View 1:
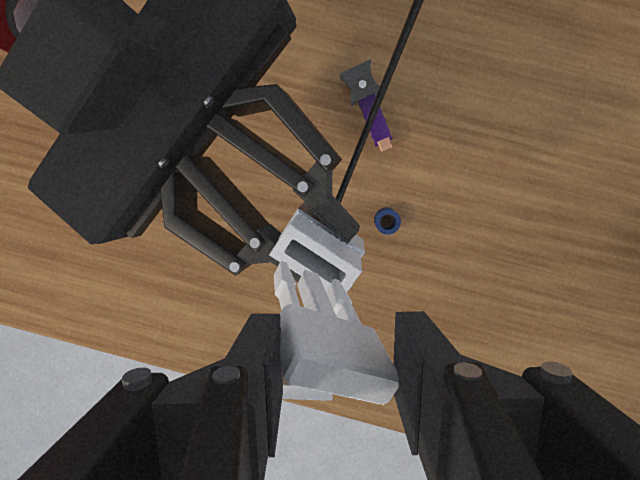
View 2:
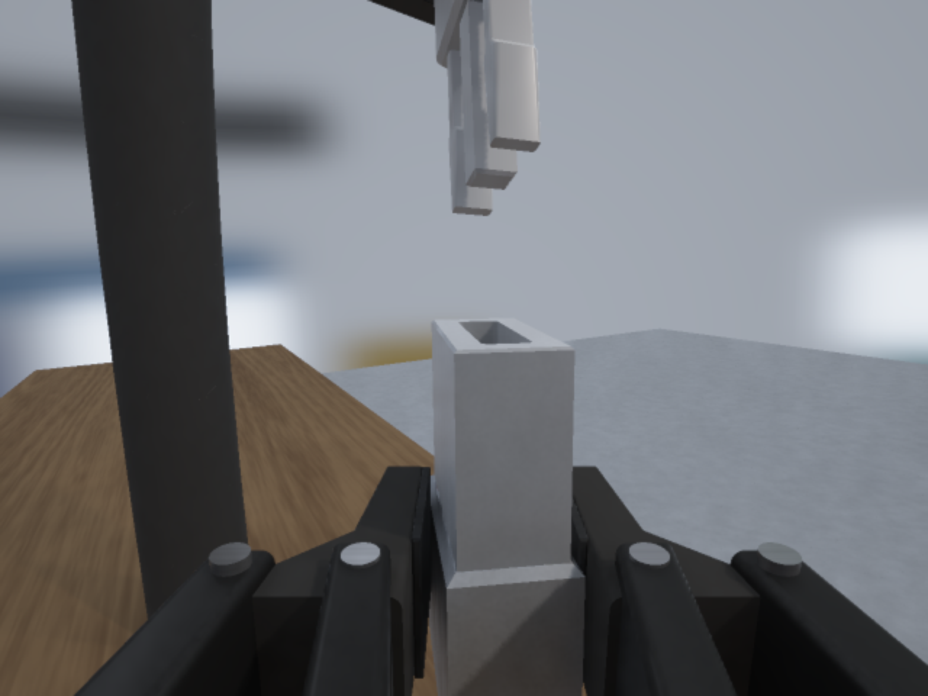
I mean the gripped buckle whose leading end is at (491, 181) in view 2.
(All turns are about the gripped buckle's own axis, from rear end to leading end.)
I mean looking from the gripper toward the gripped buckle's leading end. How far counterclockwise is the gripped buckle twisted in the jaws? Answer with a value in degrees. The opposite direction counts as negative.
-27
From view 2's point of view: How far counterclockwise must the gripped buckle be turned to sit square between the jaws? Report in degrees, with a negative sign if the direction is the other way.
-27
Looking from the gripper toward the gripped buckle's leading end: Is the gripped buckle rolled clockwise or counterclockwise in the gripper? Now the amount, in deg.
27 degrees clockwise
